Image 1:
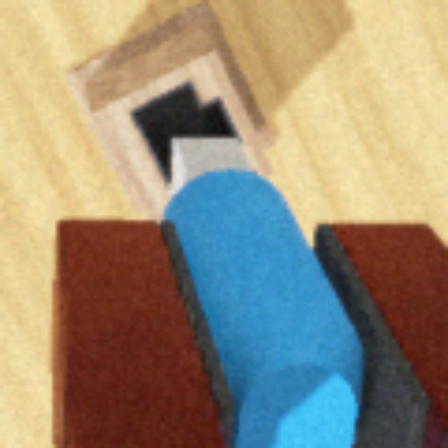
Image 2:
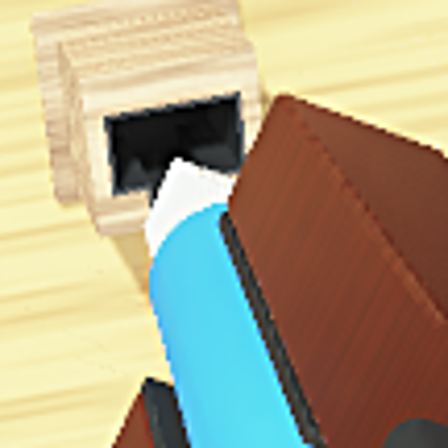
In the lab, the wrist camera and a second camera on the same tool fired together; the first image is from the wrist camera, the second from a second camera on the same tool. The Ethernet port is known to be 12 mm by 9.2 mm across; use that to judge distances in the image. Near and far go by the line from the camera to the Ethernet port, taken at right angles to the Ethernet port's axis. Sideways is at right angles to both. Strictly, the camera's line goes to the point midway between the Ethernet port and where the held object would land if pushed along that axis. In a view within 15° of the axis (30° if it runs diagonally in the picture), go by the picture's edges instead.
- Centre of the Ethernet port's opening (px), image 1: (183, 143)
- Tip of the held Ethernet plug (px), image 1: (201, 189)
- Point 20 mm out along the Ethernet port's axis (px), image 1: (202, 193)
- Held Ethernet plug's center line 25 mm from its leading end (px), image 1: (239, 286)
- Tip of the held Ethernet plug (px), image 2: (221, 214)
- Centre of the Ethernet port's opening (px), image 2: (176, 144)
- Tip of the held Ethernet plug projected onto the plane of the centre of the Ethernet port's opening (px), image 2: (176, 144)
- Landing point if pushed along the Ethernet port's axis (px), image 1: (183, 143)

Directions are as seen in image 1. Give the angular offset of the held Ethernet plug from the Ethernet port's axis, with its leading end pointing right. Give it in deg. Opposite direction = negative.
0

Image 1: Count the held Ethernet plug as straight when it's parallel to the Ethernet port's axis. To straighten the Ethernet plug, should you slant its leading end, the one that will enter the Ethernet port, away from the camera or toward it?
away

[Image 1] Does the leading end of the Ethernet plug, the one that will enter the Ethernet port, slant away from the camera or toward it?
toward

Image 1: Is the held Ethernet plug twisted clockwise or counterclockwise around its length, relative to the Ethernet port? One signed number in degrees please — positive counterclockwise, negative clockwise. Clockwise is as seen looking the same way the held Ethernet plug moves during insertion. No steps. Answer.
-29

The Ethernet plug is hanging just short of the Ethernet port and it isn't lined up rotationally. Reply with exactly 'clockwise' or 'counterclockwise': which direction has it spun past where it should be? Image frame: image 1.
clockwise

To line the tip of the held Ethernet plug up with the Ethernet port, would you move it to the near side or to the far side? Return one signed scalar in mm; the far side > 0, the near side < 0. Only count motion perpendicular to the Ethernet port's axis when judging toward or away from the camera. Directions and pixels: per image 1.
0.0

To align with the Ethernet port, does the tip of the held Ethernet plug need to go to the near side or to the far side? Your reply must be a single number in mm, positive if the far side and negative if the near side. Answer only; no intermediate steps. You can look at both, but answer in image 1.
0.0
